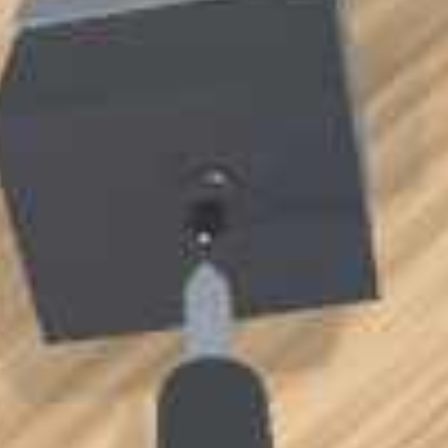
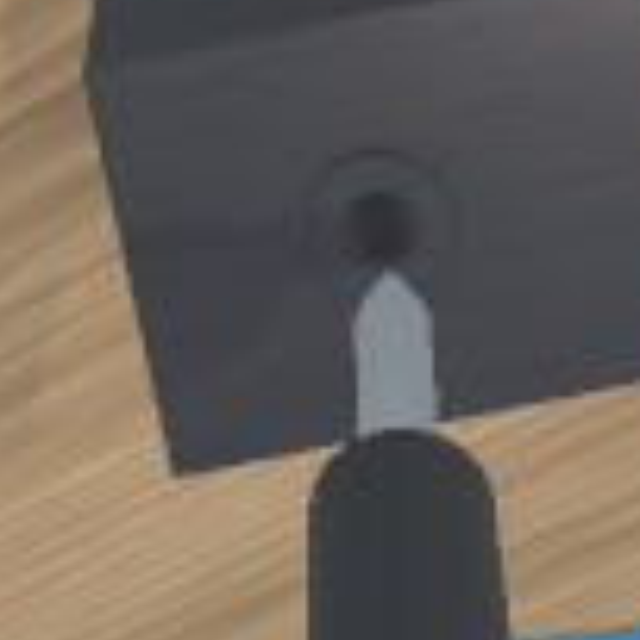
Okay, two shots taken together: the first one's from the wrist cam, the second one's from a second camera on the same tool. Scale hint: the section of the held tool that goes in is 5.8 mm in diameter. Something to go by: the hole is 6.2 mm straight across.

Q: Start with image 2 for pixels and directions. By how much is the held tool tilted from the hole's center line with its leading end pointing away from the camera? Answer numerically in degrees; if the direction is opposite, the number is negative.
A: -5
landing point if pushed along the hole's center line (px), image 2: [378, 229]
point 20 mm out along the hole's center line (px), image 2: [398, 307]
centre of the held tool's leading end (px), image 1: [205, 264]
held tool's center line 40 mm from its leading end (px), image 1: [212, 415]
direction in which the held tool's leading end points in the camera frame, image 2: [0.00, -0.28, 0.96]
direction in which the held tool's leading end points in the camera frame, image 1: [0.00, -0.28, 0.96]
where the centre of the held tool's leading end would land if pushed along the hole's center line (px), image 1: [208, 219]
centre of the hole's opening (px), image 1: [208, 219]
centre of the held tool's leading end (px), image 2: [389, 276]
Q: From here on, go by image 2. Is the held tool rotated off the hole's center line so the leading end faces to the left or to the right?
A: right
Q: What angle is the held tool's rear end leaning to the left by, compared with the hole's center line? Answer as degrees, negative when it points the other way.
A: 4
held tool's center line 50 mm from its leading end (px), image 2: [407, 611]
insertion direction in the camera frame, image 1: [0.05, -0.38, 0.92]
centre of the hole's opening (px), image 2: [379, 230]
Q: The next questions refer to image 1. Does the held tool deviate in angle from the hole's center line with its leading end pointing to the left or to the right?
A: left
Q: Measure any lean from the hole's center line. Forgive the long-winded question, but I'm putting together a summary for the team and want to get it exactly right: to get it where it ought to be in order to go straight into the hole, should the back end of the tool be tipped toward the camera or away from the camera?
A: Away
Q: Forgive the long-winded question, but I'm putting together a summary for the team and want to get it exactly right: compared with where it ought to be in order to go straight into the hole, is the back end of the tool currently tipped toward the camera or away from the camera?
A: Toward
